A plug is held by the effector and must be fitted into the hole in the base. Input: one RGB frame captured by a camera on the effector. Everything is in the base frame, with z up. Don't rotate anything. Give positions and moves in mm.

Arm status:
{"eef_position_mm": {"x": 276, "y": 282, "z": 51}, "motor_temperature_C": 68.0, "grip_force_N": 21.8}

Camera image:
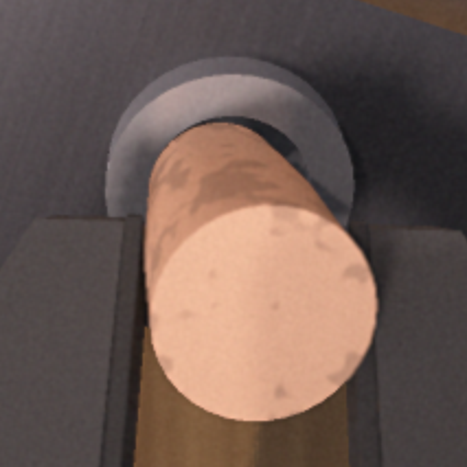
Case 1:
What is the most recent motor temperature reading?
68.0 C

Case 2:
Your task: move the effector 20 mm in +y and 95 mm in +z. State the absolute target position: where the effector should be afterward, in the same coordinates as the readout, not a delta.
{"x": 276, "y": 302, "z": 146}

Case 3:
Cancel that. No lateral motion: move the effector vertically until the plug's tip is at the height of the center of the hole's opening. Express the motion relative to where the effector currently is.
{"x": 0, "y": 0, "z": -3}
